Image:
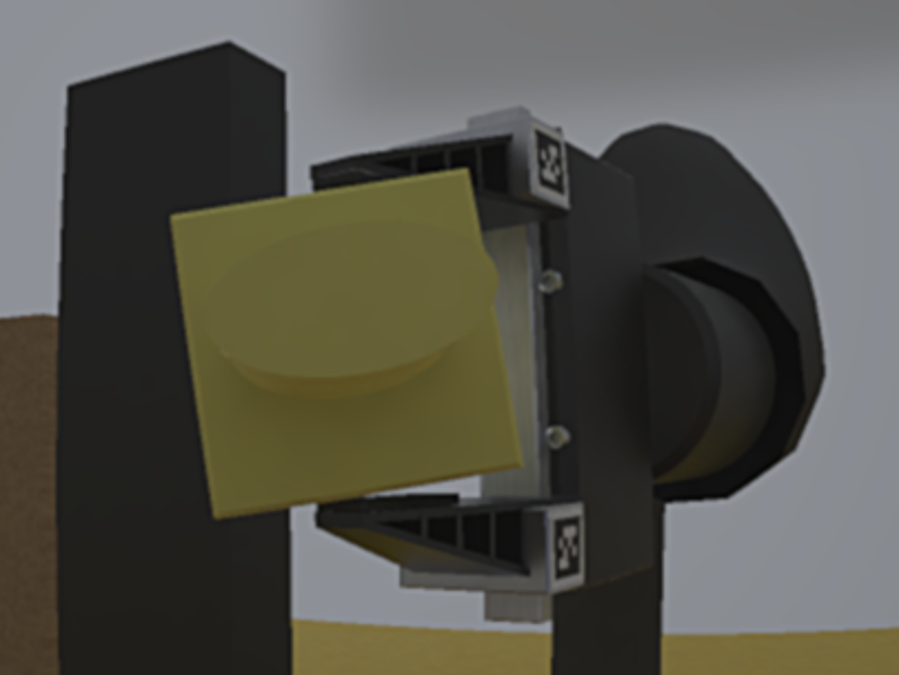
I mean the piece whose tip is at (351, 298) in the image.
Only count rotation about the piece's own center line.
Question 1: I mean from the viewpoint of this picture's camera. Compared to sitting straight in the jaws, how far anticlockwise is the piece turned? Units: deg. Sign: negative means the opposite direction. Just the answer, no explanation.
8.4
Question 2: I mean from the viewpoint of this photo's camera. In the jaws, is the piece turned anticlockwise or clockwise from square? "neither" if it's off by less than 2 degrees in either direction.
anticlockwise
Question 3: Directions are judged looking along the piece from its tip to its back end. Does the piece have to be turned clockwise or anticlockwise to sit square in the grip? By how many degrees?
clockwise, 8.4 degrees
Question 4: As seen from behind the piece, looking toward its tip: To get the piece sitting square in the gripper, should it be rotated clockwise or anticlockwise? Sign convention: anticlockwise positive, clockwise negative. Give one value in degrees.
8.4
